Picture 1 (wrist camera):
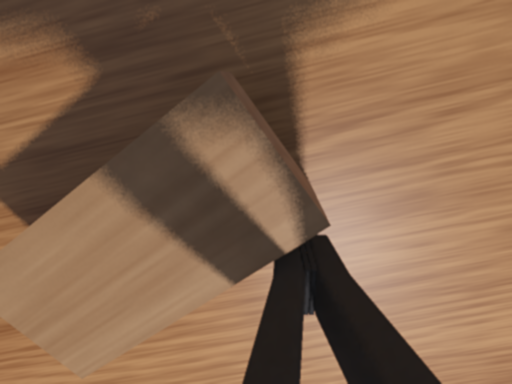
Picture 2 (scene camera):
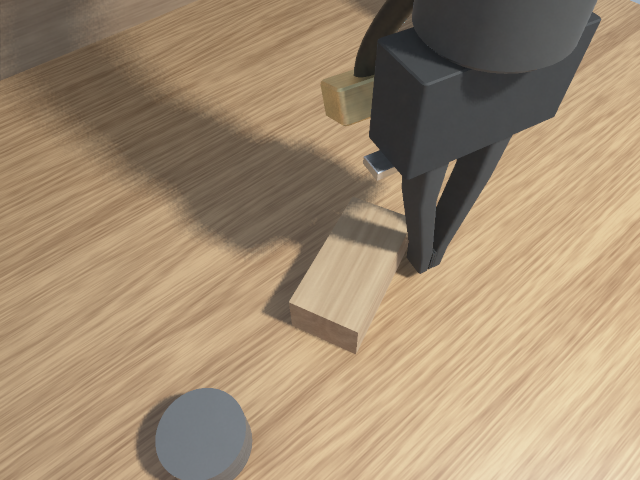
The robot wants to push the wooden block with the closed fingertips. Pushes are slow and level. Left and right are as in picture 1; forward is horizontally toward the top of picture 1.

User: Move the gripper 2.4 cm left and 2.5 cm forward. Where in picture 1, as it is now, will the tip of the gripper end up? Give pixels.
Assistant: [233, 190]

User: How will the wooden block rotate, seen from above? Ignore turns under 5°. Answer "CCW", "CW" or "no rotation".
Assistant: CCW
